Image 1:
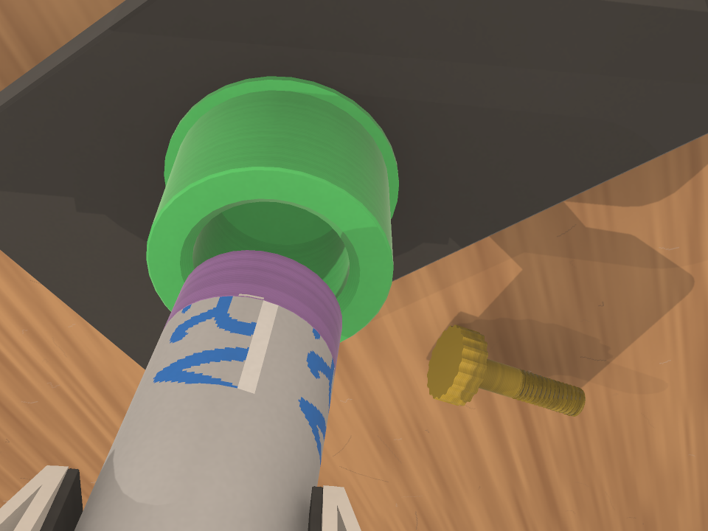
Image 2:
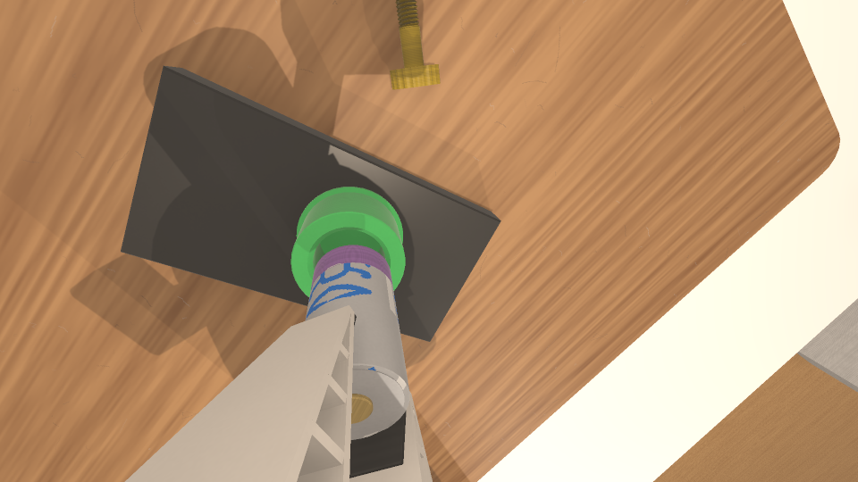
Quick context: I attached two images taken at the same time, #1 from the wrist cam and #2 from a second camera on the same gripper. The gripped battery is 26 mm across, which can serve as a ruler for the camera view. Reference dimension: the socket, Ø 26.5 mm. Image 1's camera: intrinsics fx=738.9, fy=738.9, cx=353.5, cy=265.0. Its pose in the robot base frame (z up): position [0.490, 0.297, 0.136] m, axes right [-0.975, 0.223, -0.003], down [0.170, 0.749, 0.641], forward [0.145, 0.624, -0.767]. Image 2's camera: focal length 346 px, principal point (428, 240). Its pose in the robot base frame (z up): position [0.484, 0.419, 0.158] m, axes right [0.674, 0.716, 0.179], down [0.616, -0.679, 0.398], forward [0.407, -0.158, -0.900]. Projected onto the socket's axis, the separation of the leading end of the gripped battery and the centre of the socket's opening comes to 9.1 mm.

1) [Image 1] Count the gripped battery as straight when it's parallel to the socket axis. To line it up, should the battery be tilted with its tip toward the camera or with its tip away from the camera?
Tilt it 2° with its tip toward the camera.
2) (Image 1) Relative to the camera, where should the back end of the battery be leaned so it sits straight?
Away from the camera
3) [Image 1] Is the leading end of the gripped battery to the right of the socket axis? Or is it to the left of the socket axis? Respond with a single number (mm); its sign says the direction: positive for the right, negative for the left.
-0.5
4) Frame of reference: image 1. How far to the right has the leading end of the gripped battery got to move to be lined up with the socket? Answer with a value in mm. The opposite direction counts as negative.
0.5
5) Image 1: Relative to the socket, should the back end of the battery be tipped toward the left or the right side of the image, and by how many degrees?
Toward the right side, 6 degrees
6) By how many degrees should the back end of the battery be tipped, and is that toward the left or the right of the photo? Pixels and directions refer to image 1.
6°, toward the right.
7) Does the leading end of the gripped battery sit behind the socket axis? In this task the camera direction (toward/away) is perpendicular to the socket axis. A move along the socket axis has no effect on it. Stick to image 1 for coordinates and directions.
Yes
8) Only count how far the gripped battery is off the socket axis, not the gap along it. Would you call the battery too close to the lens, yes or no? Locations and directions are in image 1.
No
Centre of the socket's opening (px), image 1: (270, 272)
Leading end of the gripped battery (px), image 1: (261, 315)
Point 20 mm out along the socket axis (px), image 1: (258, 361)
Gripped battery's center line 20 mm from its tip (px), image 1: (233, 410)
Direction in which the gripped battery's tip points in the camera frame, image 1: [0.09, -0.60, 0.79]
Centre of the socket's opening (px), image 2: (349, 264)
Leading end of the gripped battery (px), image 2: (353, 276)
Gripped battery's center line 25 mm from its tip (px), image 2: (352, 327)
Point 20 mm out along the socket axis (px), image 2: (348, 293)
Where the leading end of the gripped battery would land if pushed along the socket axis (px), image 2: (353, 264)
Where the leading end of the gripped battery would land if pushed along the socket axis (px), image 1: (266, 277)
